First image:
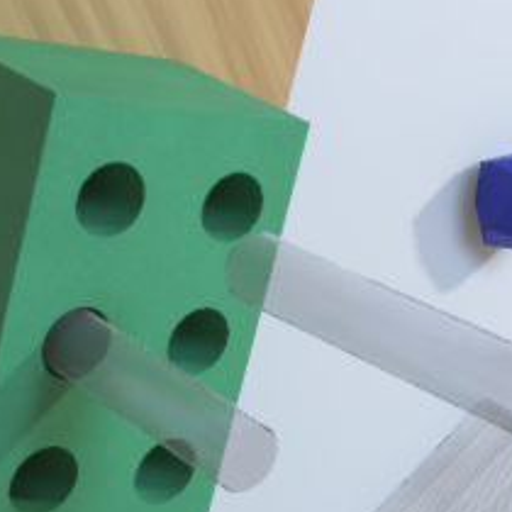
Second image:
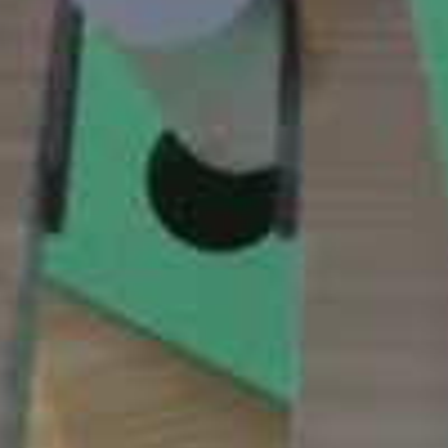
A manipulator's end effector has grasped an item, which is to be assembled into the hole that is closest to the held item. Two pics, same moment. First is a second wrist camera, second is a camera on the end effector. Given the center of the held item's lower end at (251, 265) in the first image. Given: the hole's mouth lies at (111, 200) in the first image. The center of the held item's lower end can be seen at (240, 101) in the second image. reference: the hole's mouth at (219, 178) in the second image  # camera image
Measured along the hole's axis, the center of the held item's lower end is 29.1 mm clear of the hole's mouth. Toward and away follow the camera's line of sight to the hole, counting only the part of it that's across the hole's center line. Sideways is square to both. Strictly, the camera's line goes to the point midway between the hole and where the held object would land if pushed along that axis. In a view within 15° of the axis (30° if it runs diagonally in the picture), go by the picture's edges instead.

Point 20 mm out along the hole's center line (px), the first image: (192, 247)
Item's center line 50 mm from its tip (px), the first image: (504, 383)
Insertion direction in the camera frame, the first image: [-0.73, -0.36, 0.59]
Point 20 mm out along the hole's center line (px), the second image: (226, 157)
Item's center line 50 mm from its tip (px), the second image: (195, 9)
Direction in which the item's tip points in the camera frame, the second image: [0.06, 0.16, 0.99]
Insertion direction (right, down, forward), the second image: [-0.02, 0.16, 0.99]
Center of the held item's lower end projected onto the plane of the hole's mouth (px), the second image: (228, 139)
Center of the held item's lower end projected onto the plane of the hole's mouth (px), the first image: (129, 196)
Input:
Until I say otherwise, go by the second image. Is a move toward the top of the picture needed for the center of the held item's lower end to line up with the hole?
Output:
No
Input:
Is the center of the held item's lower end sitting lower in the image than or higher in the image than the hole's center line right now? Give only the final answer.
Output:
Higher
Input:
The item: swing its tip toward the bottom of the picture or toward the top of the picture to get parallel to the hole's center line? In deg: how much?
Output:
0 degrees
